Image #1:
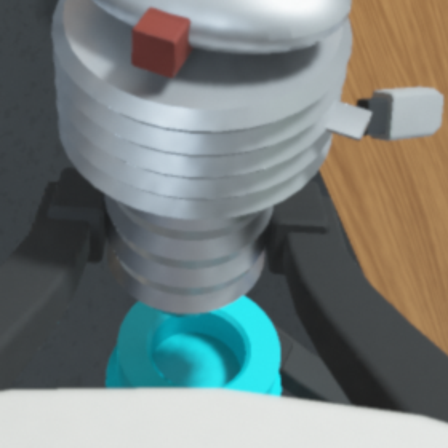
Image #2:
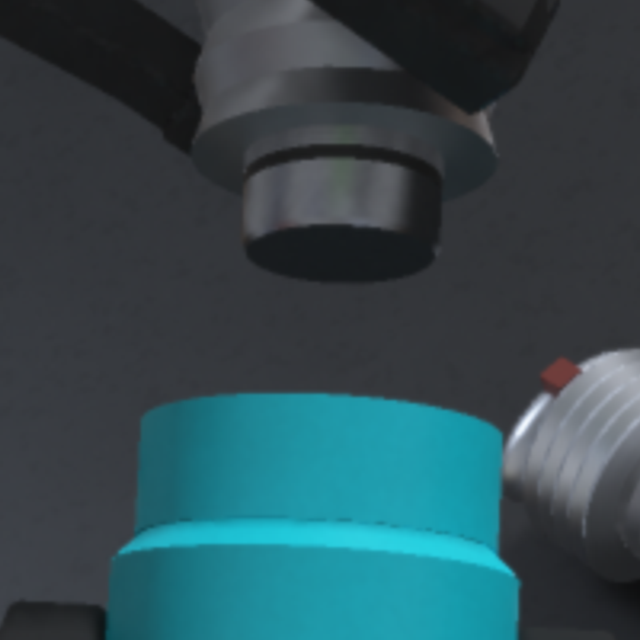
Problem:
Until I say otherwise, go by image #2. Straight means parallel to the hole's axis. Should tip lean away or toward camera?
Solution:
away
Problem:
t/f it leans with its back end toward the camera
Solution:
false
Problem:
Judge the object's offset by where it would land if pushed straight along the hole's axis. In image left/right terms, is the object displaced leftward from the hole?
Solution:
No
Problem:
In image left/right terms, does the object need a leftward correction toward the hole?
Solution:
Yes
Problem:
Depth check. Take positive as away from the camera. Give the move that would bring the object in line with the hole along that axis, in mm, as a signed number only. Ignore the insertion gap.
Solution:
-4.0
